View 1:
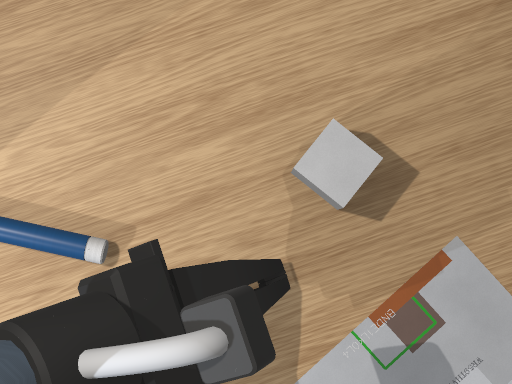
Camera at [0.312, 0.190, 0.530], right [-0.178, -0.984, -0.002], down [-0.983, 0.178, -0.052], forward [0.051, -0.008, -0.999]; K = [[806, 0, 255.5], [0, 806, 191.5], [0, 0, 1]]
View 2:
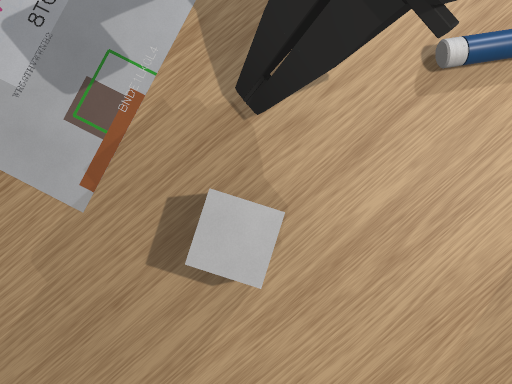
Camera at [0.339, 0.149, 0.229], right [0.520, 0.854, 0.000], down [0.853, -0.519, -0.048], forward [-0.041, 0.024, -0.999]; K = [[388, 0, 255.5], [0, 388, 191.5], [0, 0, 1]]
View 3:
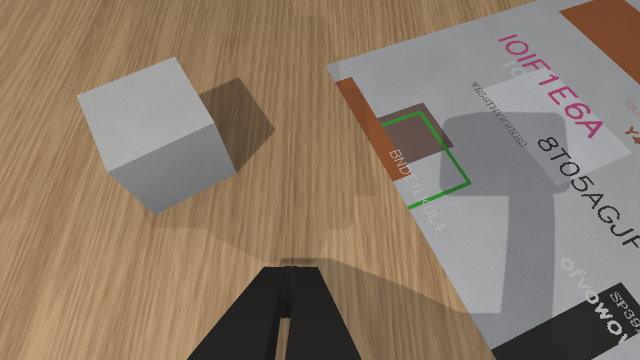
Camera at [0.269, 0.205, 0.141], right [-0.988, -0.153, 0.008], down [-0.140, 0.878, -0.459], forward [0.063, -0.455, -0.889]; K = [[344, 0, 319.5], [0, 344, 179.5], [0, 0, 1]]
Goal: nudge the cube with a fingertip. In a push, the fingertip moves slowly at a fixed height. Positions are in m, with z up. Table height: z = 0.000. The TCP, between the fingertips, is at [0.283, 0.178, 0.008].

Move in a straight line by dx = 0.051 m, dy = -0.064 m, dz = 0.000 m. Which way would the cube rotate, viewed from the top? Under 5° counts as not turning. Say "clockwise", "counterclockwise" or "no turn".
counterclockwise
